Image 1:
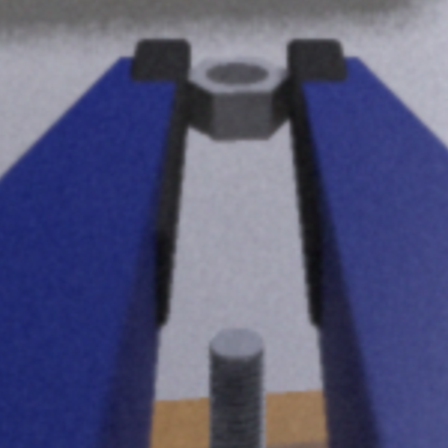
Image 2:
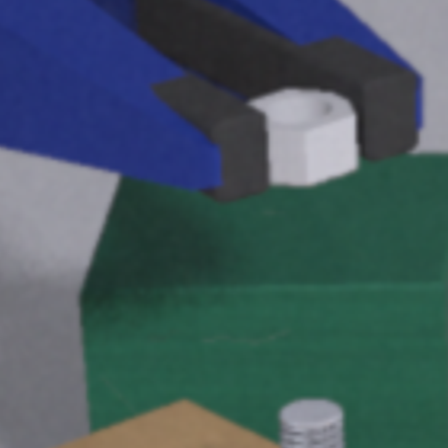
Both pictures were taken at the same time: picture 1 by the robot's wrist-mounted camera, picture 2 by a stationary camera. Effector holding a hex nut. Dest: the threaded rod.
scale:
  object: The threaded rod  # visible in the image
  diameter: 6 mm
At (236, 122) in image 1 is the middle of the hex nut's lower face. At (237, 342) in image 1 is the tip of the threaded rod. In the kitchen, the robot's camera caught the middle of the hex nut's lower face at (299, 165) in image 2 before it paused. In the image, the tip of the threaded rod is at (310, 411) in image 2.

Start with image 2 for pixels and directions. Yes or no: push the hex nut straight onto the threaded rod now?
Yes. It's lined up and straight, so guide it straight on.

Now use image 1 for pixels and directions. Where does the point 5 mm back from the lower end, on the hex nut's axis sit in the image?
(236, 74)

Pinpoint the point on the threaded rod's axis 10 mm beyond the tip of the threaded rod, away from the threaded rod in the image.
(237, 250)

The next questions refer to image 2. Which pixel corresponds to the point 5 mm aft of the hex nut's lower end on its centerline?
(296, 111)

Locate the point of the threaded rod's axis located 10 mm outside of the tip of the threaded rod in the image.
(305, 310)

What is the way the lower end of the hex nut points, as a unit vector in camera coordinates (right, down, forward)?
[0.07, 0.82, 0.57]

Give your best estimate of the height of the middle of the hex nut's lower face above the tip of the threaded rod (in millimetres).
24 mm

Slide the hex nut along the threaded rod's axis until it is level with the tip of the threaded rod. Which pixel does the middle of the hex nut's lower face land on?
(310, 411)

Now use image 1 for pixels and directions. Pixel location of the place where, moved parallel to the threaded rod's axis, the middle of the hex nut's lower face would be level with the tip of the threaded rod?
(236, 342)

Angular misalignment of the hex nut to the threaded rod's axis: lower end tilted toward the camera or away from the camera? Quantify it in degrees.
0 degrees

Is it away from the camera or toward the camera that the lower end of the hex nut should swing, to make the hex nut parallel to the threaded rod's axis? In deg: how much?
0 degrees
